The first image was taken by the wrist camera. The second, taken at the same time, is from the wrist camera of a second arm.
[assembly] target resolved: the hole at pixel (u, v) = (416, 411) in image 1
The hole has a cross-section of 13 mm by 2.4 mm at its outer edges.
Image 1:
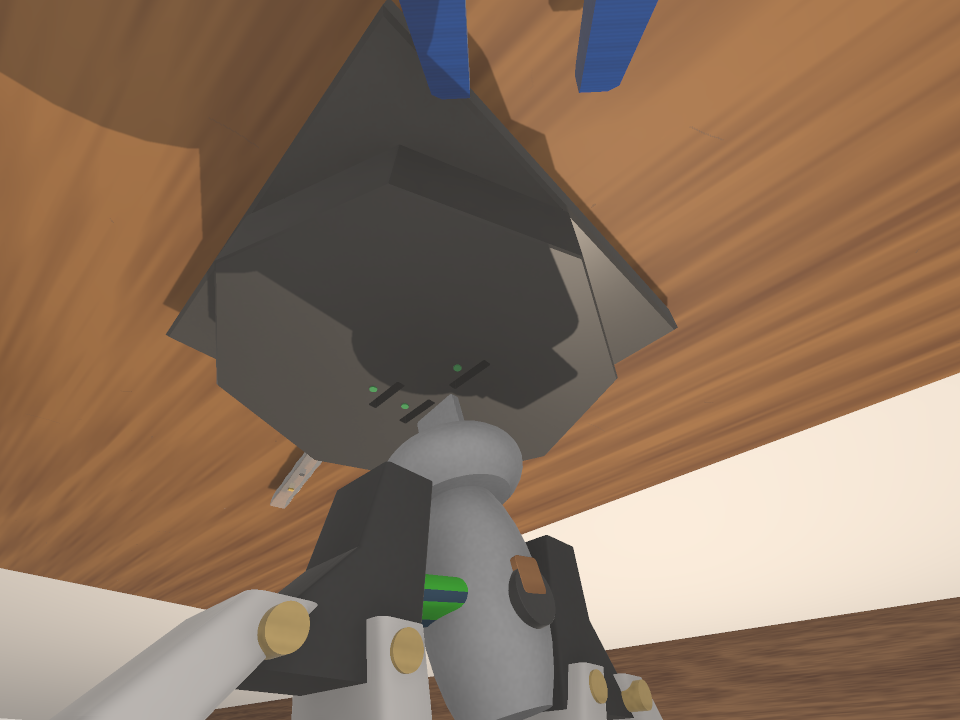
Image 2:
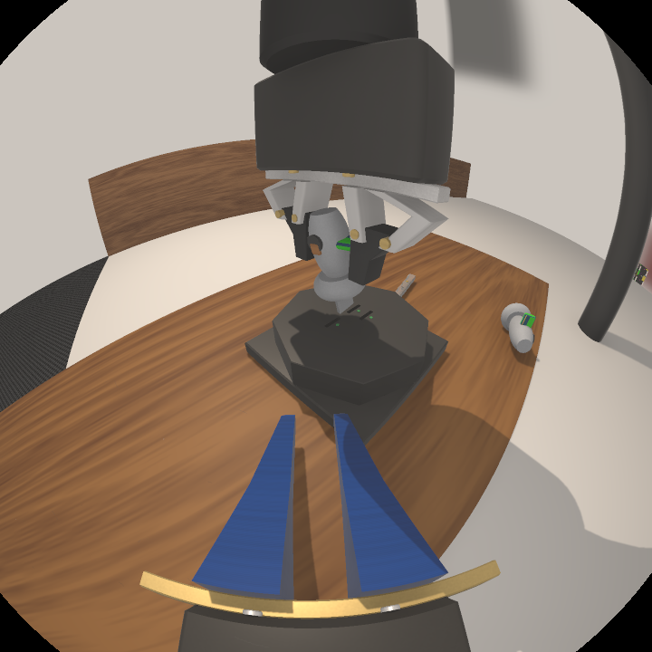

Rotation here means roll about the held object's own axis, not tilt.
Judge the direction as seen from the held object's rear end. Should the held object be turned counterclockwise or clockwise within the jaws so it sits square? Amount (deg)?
clockwise, 0.7°
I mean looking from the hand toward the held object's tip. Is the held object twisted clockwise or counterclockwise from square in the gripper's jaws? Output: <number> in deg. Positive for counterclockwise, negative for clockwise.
0.7
